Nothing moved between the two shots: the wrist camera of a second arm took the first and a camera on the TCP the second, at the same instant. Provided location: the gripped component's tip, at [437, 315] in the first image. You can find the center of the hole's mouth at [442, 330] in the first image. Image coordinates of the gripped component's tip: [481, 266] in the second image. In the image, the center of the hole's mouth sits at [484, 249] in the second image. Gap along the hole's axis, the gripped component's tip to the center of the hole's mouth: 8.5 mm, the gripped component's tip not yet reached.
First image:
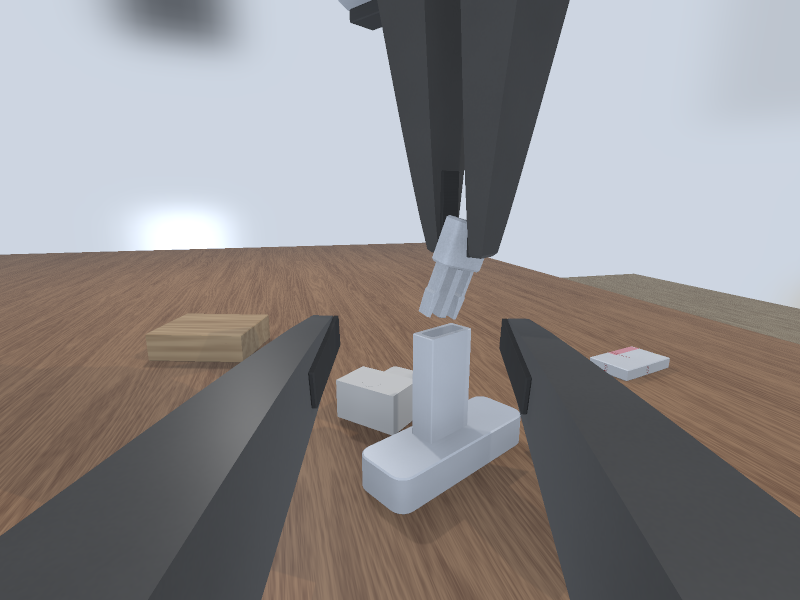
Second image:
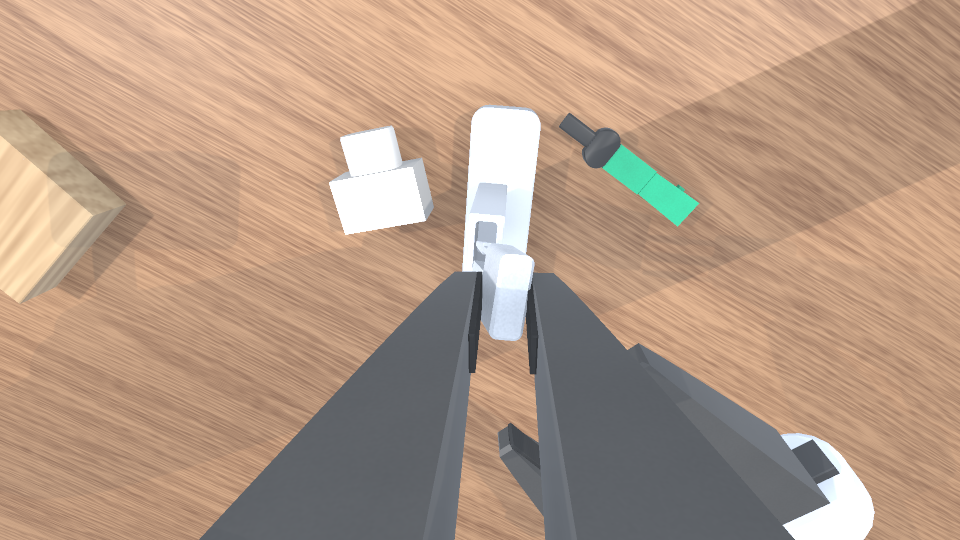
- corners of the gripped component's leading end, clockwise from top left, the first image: [418, 310], [446, 313], [455, 319], [427, 317]
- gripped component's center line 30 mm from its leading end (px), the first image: [459, 255]
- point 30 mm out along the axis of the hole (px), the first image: [444, 269]
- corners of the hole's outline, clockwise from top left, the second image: [475, 220], [497, 222], [492, 276], [471, 274]
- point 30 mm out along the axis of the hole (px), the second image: [479, 281]
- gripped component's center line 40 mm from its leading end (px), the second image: [507, 293]
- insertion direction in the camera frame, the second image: [0.07, -0.37, 0.92]
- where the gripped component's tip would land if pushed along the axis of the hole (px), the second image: [483, 258]
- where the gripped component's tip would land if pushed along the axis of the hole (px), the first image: [437, 332]

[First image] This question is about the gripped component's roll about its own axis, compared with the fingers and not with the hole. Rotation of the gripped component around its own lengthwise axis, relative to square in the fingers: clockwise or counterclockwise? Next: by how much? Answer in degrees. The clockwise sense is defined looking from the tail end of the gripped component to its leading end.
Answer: clockwise, 8°

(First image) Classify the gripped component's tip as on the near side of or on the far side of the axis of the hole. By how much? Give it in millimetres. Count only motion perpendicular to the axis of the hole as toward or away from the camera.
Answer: near side, 3 mm

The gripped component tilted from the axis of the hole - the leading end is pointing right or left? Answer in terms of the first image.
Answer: left

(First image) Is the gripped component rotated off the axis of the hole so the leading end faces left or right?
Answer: left

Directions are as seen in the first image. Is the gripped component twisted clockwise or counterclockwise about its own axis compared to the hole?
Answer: clockwise

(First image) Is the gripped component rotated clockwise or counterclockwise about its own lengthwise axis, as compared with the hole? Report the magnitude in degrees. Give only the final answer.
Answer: clockwise, 5°
